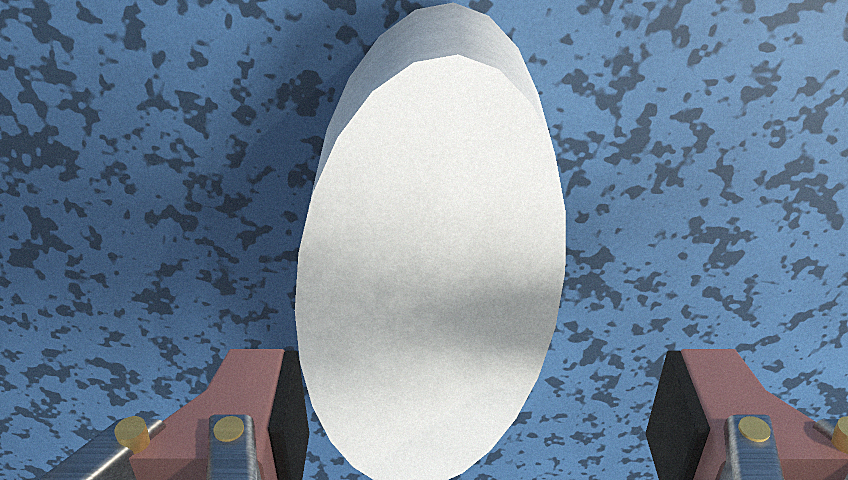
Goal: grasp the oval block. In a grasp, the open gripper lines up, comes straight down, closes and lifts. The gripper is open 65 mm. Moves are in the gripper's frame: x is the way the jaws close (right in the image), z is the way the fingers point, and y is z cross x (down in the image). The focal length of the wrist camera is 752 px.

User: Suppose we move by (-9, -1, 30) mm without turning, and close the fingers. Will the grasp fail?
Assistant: No.

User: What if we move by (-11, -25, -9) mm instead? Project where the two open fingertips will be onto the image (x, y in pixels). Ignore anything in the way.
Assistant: (211, 325) and (628, 325)
